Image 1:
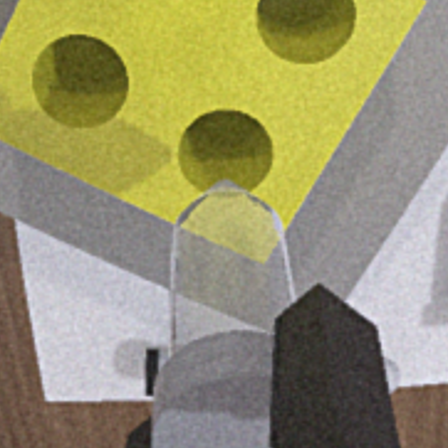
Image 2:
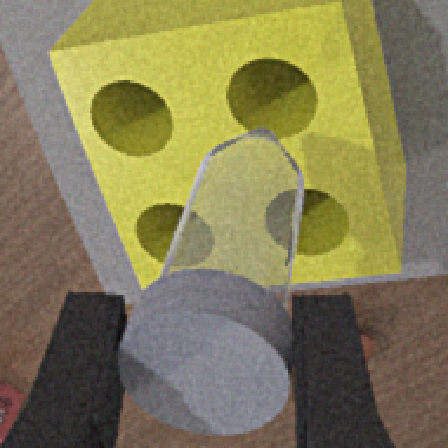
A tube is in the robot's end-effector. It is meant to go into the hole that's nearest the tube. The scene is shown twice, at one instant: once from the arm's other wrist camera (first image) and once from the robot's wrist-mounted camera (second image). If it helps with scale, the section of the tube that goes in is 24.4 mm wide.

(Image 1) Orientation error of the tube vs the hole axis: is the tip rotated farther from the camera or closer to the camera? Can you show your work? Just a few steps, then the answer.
If it were straight, the tube would be seen about 25° from end-on
It's seen about 29° from end-on
Its tail end leans 29 - 25 = 4° farther from the camera, so its tip points closer to the camera
Answer: Closer
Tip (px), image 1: [225, 191]
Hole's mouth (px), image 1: [225, 154]
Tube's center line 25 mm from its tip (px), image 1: [228, 247]
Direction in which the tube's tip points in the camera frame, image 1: [-0.17, -0.39, 0.90]
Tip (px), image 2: [262, 138]
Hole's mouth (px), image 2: [271, 99]
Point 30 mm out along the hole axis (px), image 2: [252, 159]
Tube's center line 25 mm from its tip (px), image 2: [248, 192]
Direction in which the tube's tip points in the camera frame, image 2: [0.05, -0.38, 0.92]
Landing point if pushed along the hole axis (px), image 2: [275, 98]
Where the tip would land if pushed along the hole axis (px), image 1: [224, 157]
